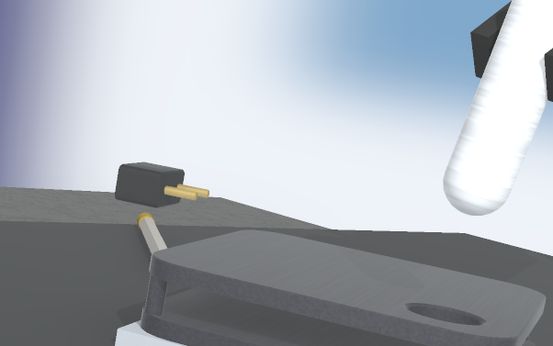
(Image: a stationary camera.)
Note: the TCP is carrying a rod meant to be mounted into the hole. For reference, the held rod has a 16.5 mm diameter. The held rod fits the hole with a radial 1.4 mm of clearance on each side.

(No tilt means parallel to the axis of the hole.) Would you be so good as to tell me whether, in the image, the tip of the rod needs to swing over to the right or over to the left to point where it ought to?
It needs to swing 9.8° over to the right.
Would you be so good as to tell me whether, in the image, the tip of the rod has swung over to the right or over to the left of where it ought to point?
It has swung 9.8° over to the left.
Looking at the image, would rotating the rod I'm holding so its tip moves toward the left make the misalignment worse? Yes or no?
Yes
